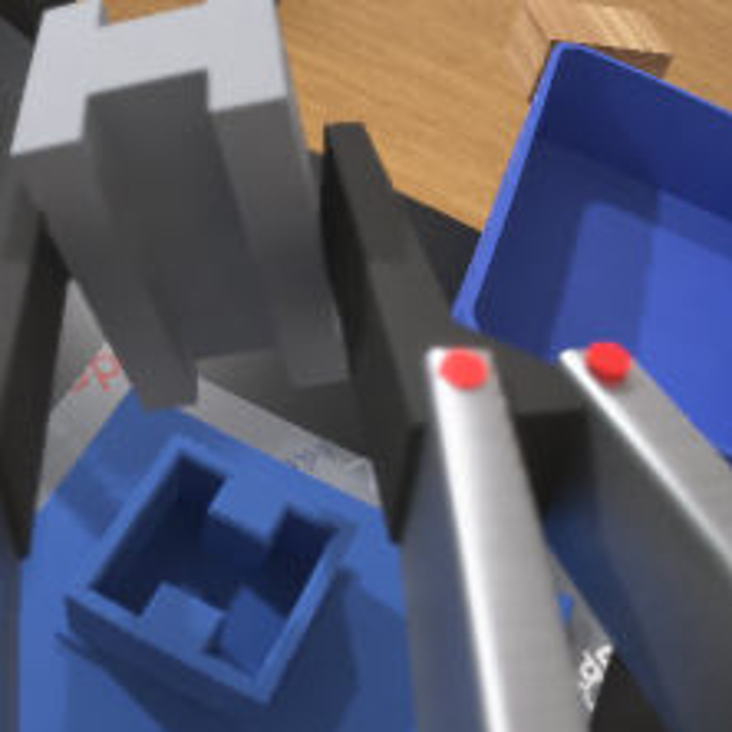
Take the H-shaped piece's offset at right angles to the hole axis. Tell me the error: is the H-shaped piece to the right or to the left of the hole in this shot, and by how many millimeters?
To the left, 5.2 millimeters
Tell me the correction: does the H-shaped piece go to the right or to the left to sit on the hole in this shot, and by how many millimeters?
To the right, 5.2 millimeters
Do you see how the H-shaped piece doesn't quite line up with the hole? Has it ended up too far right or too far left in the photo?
It's ended up too far left.
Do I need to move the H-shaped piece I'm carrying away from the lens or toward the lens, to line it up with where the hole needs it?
I need to move it toward the lens.
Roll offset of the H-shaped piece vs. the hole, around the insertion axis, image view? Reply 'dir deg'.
ccw 30.0
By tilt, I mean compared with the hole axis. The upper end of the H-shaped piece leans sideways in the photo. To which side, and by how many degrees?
Left, 18.8°
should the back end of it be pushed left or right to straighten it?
right
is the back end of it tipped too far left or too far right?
left
